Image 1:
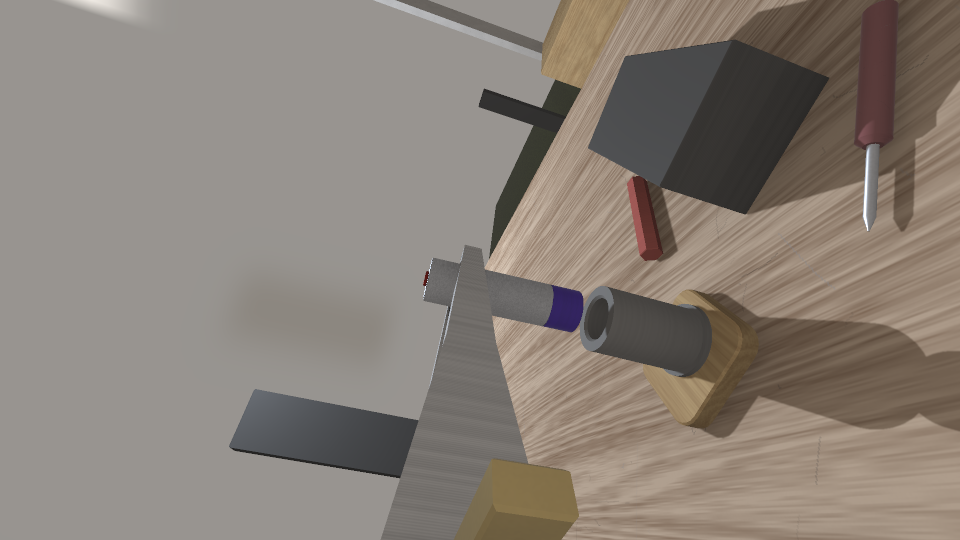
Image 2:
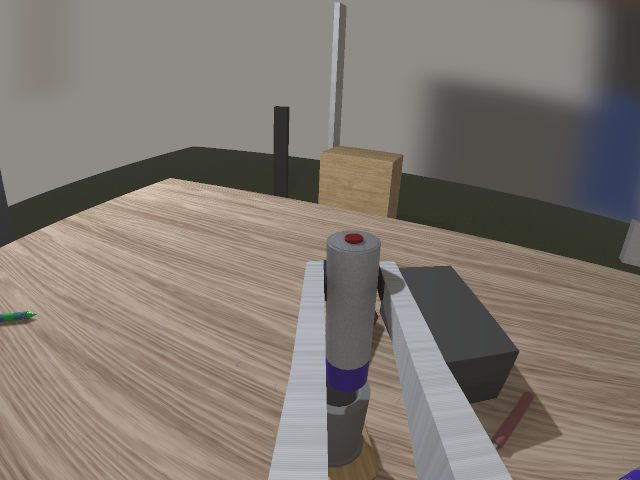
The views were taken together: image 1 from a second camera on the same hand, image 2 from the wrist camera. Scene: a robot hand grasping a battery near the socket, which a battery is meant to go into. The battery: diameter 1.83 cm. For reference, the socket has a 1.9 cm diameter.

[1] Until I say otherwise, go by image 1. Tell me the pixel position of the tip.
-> (574, 311)
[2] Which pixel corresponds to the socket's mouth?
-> (595, 317)
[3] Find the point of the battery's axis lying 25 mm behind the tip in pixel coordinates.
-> (520, 299)
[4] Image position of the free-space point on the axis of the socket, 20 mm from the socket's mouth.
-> (554, 307)
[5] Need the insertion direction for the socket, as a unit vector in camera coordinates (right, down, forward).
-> [0.95, 0.25, 0.16]
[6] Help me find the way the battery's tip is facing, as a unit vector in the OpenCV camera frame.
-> [0.97, 0.22, 0.14]
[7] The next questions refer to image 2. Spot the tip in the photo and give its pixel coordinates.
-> (346, 376)
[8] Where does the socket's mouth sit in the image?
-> (338, 389)
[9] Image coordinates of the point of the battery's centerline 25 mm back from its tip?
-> (349, 333)
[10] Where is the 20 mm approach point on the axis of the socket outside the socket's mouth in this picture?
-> (341, 359)
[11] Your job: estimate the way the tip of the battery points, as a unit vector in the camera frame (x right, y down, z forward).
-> [0.00, 0.91, 0.42]
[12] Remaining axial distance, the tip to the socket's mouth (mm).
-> 12 mm
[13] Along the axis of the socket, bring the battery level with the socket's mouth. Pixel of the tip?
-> (344, 394)
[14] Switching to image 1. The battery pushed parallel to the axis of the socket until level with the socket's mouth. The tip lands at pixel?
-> (599, 318)
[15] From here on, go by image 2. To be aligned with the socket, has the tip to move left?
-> yes
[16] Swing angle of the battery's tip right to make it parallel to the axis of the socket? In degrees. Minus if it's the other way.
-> -2
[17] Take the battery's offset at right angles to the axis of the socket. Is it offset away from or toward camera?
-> Toward
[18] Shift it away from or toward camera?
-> Away
